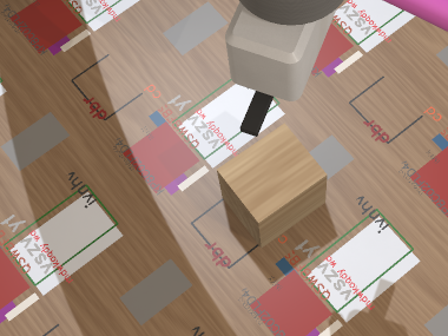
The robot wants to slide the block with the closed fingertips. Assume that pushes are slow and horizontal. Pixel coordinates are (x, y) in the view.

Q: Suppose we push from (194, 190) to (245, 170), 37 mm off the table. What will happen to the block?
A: It slides, and turns clockwise by about 20° (seen from above).

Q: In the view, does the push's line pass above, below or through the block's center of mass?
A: Above it

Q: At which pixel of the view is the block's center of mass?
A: (272, 186)

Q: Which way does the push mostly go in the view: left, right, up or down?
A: right
